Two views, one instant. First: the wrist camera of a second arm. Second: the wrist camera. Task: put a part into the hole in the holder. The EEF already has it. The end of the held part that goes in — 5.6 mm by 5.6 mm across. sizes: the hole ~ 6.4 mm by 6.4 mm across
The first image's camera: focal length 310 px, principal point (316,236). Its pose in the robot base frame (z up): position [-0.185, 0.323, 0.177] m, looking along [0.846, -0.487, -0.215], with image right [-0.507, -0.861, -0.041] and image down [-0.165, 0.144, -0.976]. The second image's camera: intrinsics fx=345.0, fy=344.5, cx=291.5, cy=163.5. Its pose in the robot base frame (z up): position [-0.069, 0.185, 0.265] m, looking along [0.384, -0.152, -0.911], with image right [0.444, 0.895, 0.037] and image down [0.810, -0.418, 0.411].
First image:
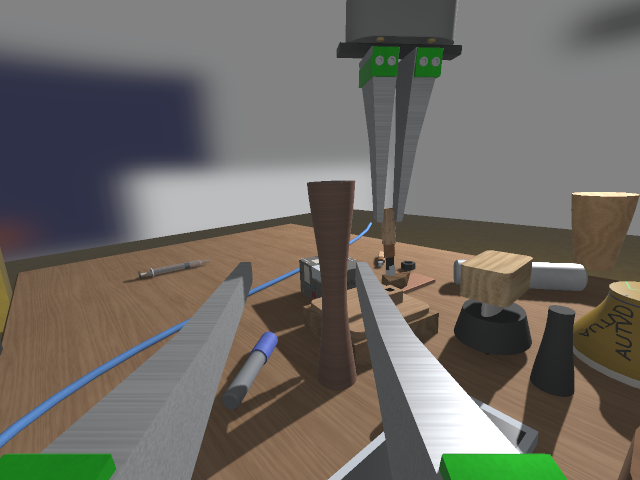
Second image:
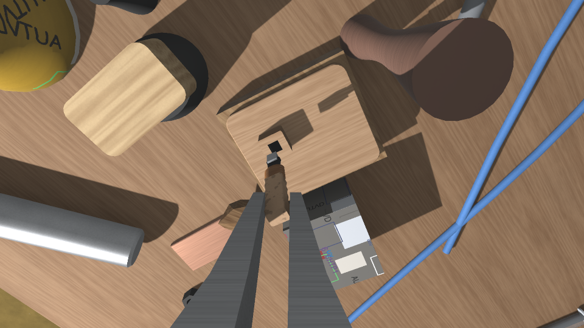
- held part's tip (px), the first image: (390,274)
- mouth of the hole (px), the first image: (389,289)
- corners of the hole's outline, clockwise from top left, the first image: (384,289), (390,287), (395,290), (389,291)
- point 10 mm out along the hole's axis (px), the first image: (389,278)
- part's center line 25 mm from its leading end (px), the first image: (389,245)
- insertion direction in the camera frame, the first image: [0.04, 0.98, 0.22]
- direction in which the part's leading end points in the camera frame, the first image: [0.09, 0.98, 0.16]
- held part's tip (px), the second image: (273,157)
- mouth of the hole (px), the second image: (275,147)
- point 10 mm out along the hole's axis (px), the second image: (275,153)
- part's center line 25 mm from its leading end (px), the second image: (275,179)
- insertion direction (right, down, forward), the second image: [-0.04, -0.41, 0.91]
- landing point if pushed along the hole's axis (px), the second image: (273,148)
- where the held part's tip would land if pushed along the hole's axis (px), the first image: (390,289)

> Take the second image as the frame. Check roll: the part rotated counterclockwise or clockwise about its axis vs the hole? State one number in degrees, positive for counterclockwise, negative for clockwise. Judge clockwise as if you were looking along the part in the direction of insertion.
-2

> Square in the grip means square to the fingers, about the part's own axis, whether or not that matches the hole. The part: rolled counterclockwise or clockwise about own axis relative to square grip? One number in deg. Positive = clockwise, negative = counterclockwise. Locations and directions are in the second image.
-24

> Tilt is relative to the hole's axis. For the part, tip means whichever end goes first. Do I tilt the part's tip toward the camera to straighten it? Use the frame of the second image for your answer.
No.

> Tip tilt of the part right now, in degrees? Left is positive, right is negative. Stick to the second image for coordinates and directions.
+3°

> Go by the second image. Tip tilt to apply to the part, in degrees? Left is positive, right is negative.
-3°

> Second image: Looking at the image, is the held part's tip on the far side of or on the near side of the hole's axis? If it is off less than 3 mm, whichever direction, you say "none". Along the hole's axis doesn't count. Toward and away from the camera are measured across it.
none

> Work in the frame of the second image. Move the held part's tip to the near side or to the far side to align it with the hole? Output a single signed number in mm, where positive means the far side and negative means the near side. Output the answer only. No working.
-1.0

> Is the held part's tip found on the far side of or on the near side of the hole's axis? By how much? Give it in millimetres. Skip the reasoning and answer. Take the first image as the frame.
1.2 mm to the far side

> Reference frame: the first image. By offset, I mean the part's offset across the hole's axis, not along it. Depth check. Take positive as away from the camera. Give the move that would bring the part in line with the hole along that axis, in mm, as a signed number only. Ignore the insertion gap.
-1.2
